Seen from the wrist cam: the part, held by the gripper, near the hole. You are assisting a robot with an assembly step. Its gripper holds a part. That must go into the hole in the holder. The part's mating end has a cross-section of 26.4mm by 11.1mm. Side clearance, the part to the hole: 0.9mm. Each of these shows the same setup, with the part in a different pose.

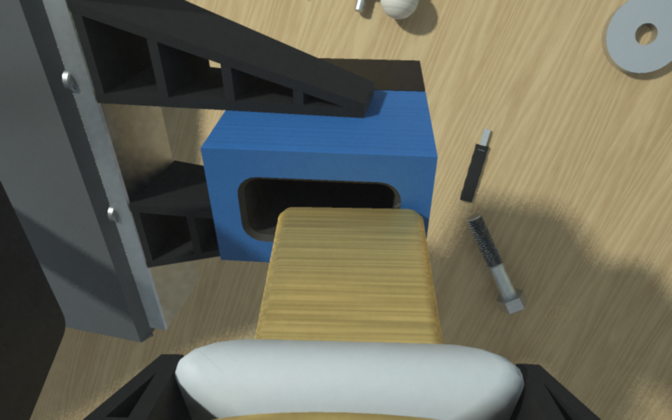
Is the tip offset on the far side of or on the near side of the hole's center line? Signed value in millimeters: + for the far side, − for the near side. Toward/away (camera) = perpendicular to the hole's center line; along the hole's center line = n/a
1.9

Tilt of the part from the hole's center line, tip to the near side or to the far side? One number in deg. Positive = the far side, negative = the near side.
-4

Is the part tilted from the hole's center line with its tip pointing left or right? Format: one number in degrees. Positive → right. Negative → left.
-3

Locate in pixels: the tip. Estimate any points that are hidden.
(350, 229)

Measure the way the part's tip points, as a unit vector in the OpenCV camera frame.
[0.03, -0.64, 0.77]

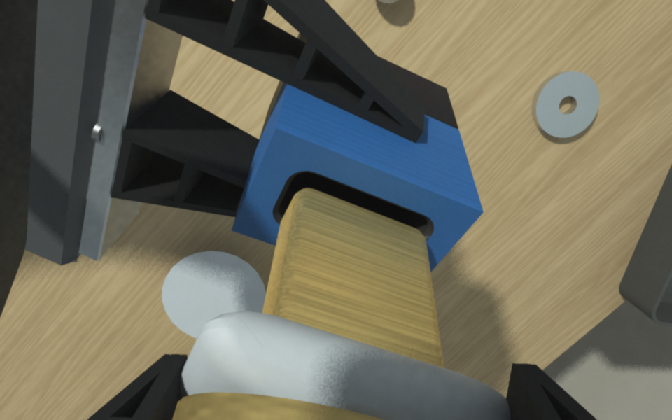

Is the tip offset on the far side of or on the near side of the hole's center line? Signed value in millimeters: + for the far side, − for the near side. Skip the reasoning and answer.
-0.3

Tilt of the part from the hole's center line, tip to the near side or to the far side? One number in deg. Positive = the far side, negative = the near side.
0

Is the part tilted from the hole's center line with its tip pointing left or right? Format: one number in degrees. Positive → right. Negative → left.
0

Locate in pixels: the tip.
(353, 228)

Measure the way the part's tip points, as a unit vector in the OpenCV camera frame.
[0.05, -0.64, 0.76]

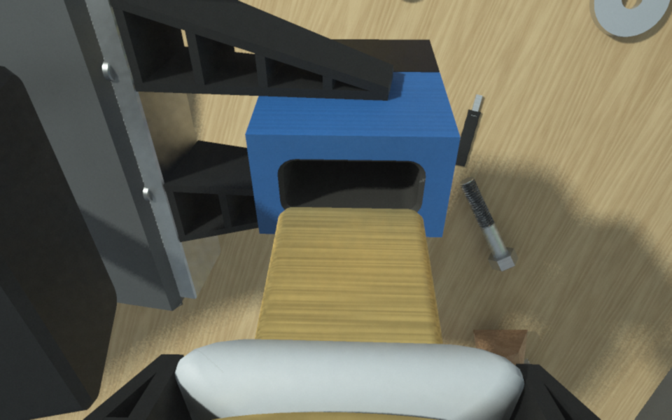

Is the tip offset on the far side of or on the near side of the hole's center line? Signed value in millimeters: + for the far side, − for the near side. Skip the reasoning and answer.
0.0

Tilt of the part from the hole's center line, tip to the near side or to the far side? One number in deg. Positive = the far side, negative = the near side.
0

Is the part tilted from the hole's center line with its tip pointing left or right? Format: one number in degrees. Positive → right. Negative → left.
0

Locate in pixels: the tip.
(350, 229)

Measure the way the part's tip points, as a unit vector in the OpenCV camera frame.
[0.03, -0.64, 0.77]

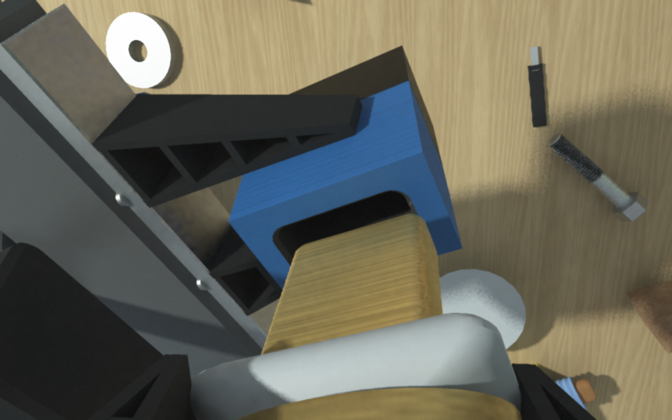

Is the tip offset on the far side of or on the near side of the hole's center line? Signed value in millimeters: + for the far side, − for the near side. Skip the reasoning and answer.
-1.2

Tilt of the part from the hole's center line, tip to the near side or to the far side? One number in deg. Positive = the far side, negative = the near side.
9

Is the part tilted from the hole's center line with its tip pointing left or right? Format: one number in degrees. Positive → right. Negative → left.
5

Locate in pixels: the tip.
(364, 251)

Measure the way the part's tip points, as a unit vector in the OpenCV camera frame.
[0.12, -0.51, 0.85]

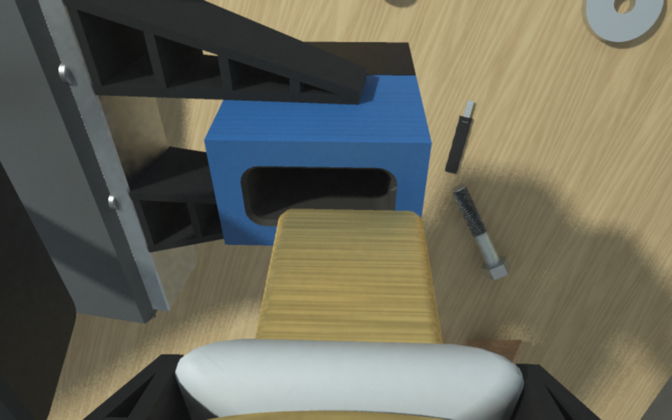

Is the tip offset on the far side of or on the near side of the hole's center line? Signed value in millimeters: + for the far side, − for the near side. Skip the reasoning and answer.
2.2

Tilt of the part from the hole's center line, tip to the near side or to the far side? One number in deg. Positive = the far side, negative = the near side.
0

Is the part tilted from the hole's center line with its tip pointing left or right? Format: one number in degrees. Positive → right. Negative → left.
0

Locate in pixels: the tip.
(350, 231)

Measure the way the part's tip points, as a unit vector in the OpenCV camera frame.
[0.03, -0.63, 0.78]

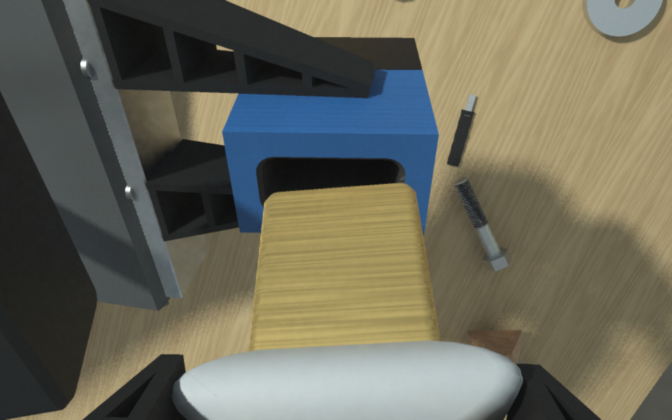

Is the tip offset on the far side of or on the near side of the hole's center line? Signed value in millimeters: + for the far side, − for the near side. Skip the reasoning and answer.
-5.1

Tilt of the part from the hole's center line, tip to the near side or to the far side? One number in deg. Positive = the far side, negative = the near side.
-10

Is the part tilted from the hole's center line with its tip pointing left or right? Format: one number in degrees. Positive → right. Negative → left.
-3

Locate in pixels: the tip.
(341, 207)

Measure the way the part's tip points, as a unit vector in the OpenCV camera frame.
[-0.02, -0.76, 0.65]

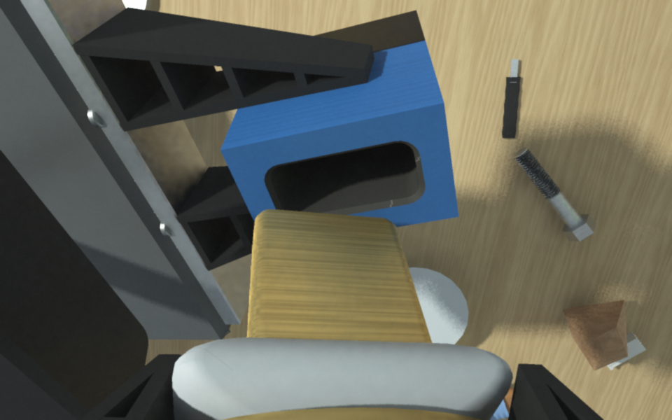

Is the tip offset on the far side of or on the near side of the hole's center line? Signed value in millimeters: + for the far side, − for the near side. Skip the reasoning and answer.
6.5

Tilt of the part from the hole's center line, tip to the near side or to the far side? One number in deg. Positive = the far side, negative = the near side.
2

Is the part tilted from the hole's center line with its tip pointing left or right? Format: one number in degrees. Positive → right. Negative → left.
-8

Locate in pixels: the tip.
(323, 235)

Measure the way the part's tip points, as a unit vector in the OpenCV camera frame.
[-0.10, -0.60, 0.79]

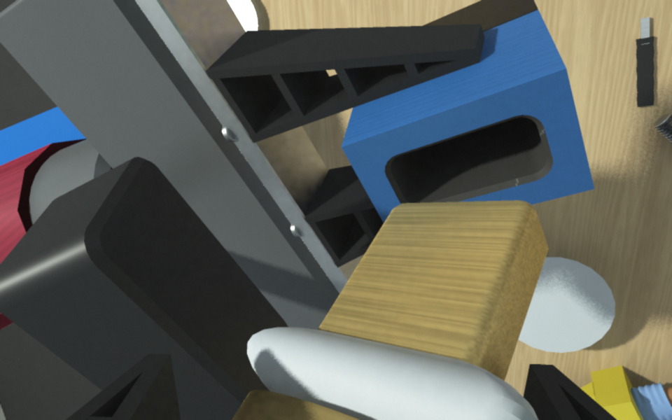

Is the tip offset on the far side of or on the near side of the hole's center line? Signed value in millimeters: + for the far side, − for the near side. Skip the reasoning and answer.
2.2

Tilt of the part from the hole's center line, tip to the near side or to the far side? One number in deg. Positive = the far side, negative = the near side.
-5

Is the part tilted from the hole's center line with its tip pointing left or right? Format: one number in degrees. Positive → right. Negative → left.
21

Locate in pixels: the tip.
(466, 224)

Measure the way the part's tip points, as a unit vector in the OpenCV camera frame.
[0.49, -0.67, 0.56]
